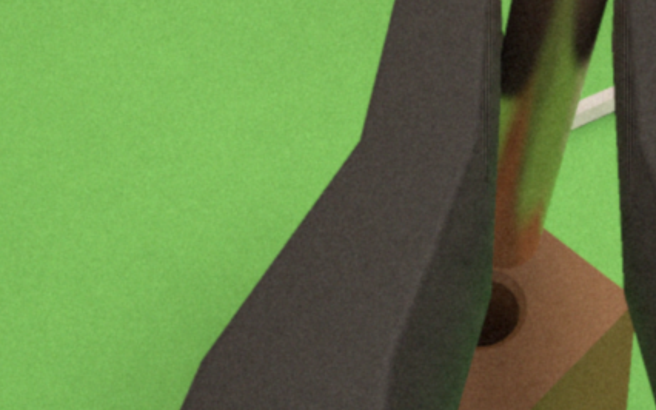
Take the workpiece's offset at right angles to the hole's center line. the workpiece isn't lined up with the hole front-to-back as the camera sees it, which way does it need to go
forward, toward the camera

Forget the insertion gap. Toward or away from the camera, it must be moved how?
Toward the camera

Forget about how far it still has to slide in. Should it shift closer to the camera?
Yes

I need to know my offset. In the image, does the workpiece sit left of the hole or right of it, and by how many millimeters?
Right of it, 3.0 mm

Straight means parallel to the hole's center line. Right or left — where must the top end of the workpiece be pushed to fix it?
It must be pushed to the left.

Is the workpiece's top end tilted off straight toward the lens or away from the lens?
Toward the lens, 2 degrees.

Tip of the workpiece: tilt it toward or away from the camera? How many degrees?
Toward, 2°
